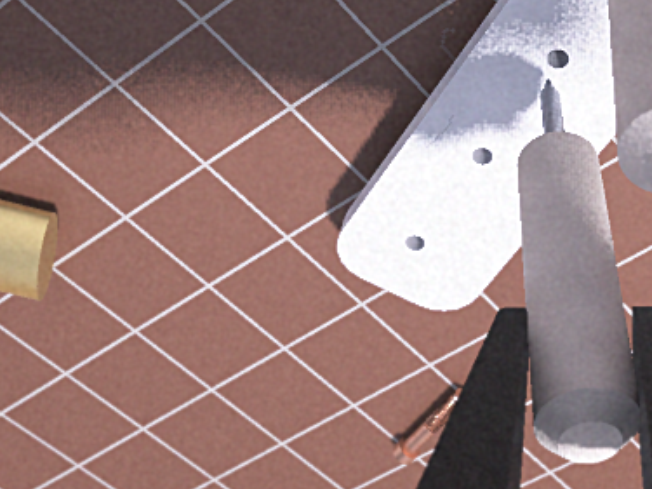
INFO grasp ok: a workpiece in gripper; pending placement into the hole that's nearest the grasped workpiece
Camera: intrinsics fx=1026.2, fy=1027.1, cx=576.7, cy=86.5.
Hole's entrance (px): (557, 59)
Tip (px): (548, 79)
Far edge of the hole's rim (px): (557, 68)
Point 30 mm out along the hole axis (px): (554, 198)
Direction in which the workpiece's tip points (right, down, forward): [-0.09, -0.56, 0.82]
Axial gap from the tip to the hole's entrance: 2.6 mm
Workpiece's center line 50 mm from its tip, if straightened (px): (536, 366)
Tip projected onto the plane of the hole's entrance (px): (548, 69)

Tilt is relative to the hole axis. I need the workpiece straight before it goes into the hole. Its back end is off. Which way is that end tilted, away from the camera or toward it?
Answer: Away from the camera.

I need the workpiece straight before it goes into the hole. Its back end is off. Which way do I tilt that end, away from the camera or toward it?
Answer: Toward the camera.

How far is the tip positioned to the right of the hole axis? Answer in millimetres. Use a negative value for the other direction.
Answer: -1.2

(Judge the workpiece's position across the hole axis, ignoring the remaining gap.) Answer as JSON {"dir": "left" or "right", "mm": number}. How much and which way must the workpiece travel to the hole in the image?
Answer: {"dir": "right", "mm": 1.2}

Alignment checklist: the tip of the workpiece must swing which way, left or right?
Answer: right

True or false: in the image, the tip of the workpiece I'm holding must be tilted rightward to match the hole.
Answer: True

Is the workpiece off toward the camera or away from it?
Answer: away

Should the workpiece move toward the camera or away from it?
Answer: toward
